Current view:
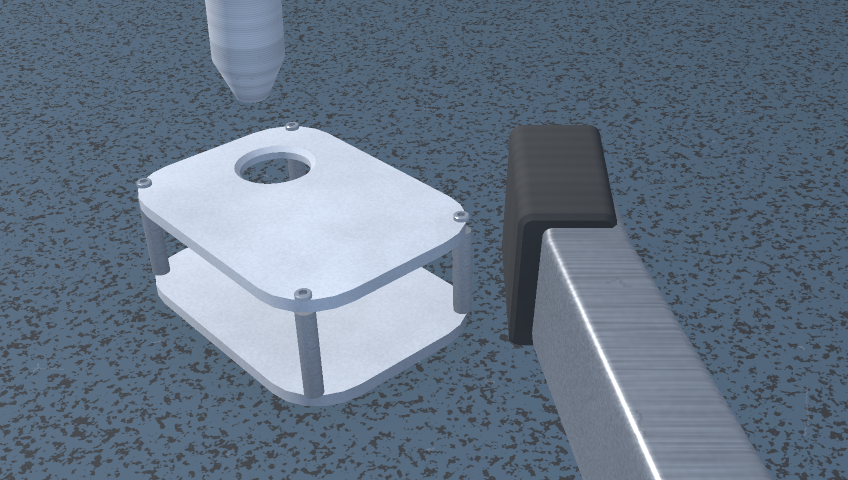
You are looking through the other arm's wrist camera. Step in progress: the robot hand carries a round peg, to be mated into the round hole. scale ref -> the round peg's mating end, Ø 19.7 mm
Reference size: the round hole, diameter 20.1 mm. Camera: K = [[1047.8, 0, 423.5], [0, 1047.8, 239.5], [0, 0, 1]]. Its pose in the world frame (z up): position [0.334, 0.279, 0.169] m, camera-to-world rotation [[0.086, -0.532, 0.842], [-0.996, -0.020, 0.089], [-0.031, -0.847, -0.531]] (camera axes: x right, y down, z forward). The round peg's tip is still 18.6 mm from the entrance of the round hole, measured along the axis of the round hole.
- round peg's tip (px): [252, 95]
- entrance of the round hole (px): [275, 164]
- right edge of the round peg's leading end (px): [268, 93]
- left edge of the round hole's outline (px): [239, 168]
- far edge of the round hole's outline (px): [273, 148]
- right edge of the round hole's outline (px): [310, 160]
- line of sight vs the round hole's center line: 63°
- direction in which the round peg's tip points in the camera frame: [-0.01, 0.82, 0.58]
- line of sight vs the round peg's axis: 63°
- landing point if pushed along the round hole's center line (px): [260, 154]
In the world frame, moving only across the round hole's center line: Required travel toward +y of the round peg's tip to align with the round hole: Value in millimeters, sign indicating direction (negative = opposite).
-5.5
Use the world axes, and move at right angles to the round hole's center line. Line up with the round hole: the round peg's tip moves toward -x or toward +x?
-x
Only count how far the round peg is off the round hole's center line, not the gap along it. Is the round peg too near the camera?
No
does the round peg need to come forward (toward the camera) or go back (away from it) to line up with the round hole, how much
forward, 6.7 mm
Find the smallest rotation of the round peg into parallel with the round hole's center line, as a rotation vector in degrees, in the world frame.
[-3, 3, 0]
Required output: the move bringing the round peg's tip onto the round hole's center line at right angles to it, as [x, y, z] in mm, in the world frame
[-5.5, -5.5, 0.0]
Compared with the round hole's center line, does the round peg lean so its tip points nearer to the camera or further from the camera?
further
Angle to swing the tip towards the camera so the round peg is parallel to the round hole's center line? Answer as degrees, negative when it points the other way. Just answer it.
4
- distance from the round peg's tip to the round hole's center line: 7.8 mm
